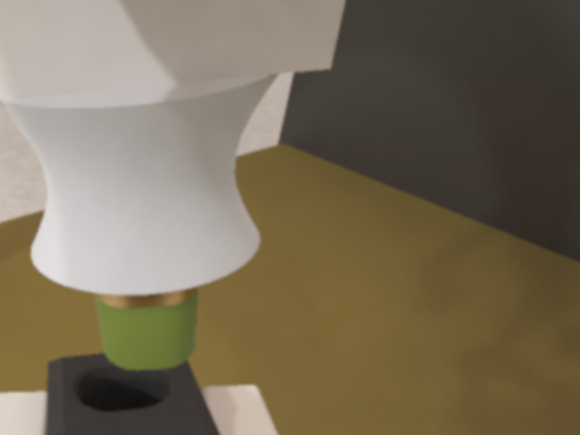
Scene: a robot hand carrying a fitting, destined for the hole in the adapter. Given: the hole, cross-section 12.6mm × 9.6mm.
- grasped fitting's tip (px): (149, 345)
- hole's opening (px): (123, 383)
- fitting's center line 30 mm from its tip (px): (133, 70)
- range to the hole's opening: 5.9 cm
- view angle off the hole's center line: 51°
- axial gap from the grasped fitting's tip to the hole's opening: 6 mm
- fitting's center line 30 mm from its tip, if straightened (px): (149, 58)
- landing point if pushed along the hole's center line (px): (149, 381)
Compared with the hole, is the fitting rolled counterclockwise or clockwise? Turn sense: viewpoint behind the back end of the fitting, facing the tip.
clockwise
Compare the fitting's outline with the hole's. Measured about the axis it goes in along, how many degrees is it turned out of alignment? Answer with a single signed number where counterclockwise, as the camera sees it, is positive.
-9 degrees
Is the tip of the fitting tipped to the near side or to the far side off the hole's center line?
far side
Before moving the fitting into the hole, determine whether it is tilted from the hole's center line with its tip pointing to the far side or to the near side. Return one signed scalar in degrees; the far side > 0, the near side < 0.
11
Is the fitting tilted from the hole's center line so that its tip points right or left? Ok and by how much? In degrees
right, 3°
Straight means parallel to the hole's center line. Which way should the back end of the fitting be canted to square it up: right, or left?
It should be canted right.
